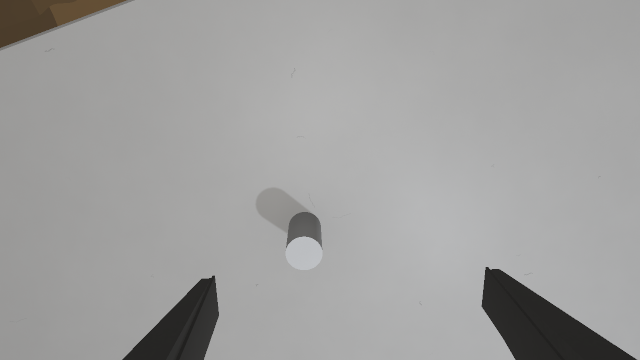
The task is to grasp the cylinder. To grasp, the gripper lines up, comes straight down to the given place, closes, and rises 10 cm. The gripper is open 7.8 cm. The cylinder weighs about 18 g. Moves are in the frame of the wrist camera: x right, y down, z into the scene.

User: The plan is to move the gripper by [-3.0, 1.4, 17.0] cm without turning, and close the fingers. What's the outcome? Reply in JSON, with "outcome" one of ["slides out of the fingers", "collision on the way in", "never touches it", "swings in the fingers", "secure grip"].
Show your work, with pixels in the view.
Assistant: Open fingertips: [233, 248] and [346, 244]
Their height above the table: 2.7 cm
Way in: clear.
The fingers overlap it by 1.7 cm from their tips.
Width at the pads: 2.3 cm
Once gripped, the pads press on it head-on.
Weight: about 18 g
Center of mass: [304, 239], 0.3 cm horizontally from the middle of where it's gripped
The pads can hold that.
Answer: {"outcome": "secure grip"}
